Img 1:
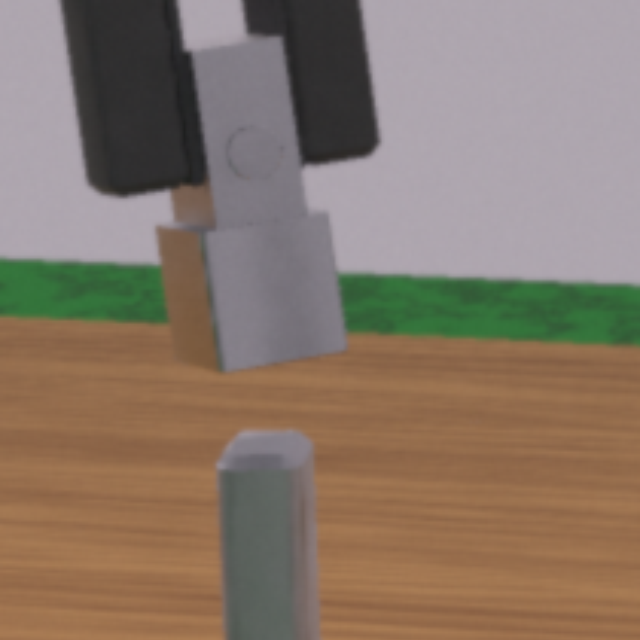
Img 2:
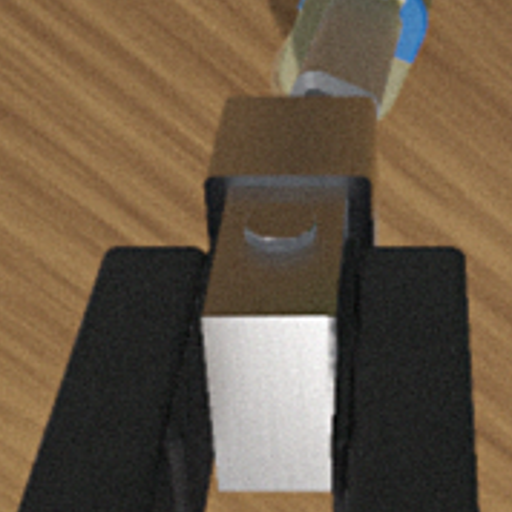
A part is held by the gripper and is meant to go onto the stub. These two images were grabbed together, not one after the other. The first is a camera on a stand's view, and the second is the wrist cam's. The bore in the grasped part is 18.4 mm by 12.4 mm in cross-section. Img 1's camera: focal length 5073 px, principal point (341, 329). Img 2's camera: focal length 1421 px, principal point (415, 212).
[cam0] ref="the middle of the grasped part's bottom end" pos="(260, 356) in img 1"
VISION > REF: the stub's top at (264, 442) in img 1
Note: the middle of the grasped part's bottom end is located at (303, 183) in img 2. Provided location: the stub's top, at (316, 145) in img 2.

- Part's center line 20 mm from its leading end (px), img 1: (237, 199)
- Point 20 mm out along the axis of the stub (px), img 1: (257, 287)
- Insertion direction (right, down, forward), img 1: [0.04, 0.98, 0.19]
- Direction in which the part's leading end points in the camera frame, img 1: [0.14, 0.98, 0.11]
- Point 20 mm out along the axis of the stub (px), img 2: (291, 217)
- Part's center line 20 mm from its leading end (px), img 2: (290, 282)
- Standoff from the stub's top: 11.1 mm
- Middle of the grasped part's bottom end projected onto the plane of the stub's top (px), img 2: (317, 146)
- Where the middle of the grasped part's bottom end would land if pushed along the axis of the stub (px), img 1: (264, 442)
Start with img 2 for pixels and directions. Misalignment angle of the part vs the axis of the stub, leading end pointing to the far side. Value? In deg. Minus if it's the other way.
-4.3
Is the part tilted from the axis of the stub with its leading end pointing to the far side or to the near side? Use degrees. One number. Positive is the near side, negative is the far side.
4.3
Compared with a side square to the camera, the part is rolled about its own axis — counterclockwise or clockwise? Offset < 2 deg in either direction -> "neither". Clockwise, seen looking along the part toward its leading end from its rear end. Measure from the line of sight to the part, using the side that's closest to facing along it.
Counterclockwise
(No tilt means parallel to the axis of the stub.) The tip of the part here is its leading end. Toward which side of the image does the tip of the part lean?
Left
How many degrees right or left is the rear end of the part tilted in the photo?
6.1° right.
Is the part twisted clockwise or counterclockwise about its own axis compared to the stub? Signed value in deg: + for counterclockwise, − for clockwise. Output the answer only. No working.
23.1
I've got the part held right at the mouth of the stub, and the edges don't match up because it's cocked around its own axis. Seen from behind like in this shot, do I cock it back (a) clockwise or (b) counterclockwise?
a
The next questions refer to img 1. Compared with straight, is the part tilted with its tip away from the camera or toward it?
It's tilted with its tip toward the camera.
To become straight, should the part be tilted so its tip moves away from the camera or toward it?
It should be tilted so its tip moves away from the camera.
